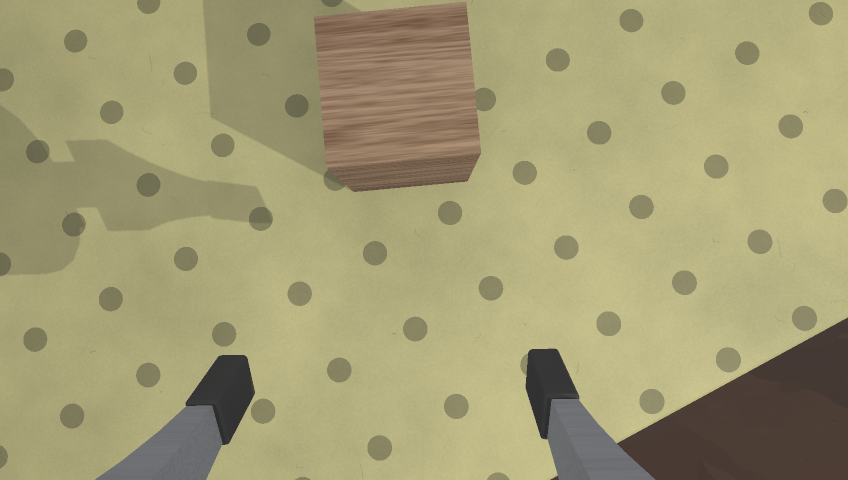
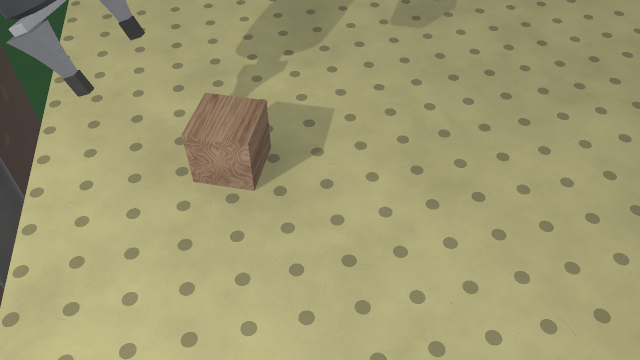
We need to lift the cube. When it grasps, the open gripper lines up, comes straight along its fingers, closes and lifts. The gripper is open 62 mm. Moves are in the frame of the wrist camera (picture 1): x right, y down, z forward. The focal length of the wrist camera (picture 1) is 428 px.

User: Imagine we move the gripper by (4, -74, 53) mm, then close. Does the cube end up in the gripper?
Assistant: Yes.

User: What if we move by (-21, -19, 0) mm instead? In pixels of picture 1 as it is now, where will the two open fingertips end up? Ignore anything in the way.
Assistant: (158, 288) and (431, 282)

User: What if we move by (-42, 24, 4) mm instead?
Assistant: (82, 470) and (344, 466)

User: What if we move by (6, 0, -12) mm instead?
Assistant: (256, 392) and (569, 387)

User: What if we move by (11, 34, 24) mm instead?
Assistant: (325, 467) and (545, 463)

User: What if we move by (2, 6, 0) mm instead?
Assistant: (262, 399) and (537, 394)

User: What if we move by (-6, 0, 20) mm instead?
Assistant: (261, 351) and (488, 346)
